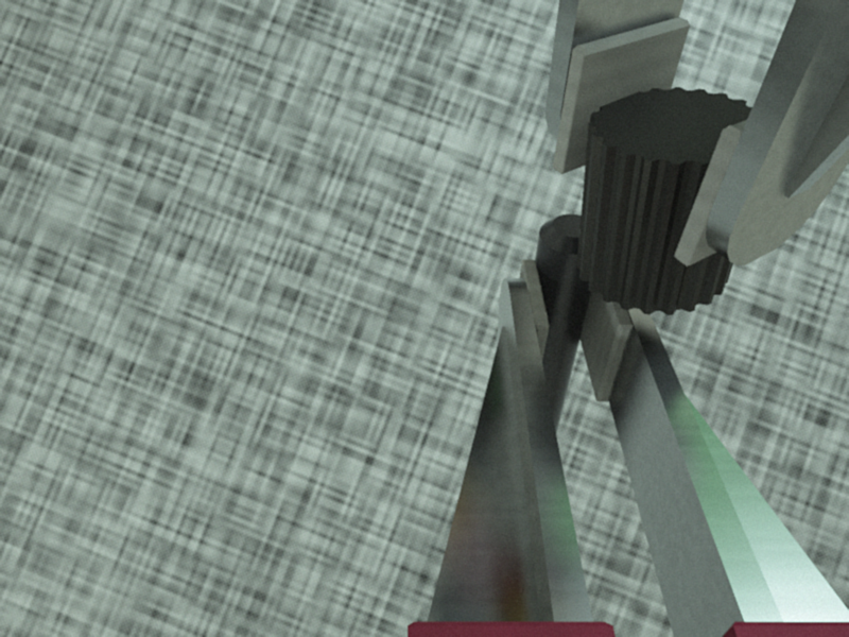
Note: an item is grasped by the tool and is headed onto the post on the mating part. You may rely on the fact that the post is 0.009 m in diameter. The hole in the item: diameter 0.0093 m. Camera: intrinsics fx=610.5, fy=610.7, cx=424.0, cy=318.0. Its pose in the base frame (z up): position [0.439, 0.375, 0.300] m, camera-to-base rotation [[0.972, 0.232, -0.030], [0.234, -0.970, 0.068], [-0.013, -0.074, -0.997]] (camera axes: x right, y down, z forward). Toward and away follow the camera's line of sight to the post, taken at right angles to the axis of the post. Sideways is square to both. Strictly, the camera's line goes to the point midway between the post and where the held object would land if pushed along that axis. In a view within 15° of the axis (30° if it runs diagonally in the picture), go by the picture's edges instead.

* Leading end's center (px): [650, 267]
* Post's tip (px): [573, 225]
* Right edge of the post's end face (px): [594, 229]
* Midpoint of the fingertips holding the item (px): [663, 193]
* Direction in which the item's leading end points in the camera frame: [0.10, 0.74, 0.67]
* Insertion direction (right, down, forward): [0.00, 0.73, 0.68]
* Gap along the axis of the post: 1.0 mm
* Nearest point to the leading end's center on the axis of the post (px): [574, 218]
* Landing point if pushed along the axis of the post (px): [648, 273]

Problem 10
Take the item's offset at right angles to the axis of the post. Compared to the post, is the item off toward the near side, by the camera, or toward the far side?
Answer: Toward the near side, 7.4 mm.

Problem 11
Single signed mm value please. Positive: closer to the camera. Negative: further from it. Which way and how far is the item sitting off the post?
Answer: 7.4

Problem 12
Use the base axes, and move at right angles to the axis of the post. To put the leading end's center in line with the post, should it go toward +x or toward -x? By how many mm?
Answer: 9.2 mm -x

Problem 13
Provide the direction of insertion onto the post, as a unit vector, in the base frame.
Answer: [0.15, -0.66, -0.74]

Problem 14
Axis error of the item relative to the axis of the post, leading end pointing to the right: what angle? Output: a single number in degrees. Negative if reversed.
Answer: +6

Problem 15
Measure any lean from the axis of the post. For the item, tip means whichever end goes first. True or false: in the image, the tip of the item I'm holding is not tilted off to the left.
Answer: True
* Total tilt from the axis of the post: 6°
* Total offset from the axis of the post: 13.0 mm
